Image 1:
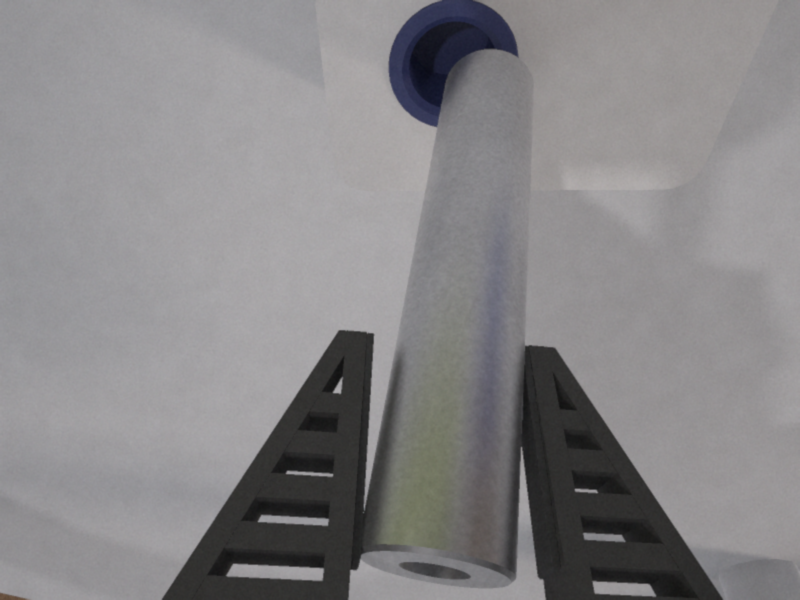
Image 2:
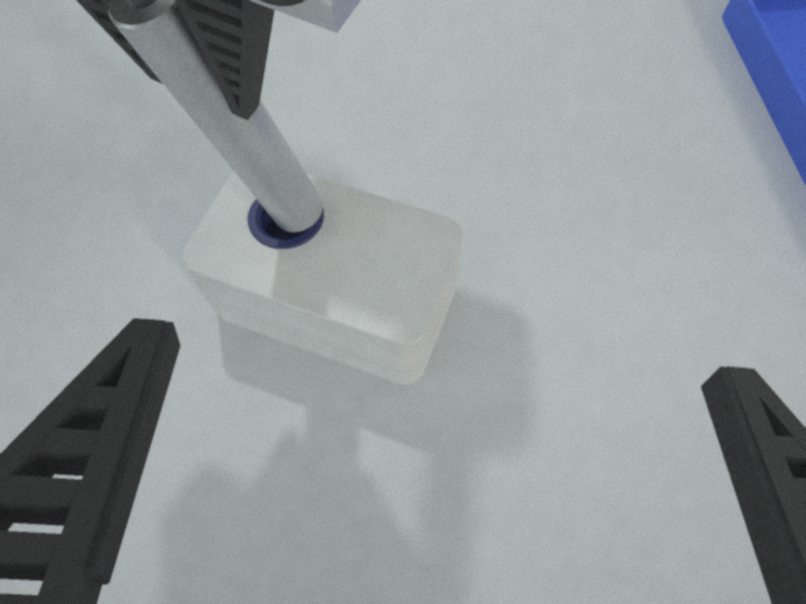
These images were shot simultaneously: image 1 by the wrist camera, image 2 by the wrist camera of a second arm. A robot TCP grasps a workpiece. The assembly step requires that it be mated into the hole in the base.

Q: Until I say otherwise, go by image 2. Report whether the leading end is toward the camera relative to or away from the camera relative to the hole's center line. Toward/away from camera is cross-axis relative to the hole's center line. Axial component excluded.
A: toward
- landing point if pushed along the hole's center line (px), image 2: [301, 221]
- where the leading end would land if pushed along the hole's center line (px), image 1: [485, 73]
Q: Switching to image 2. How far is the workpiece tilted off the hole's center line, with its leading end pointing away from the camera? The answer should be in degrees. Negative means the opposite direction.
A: 1
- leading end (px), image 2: [298, 208]
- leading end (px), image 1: [488, 90]
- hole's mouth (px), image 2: [285, 214]
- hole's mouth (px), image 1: [453, 70]
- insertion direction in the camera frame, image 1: [0.01, -0.73, 0.69]
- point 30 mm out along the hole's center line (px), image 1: [462, 145]
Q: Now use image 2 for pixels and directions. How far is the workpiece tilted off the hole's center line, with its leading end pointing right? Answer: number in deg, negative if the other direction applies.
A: 12
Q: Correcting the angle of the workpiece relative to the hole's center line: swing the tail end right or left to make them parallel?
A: right
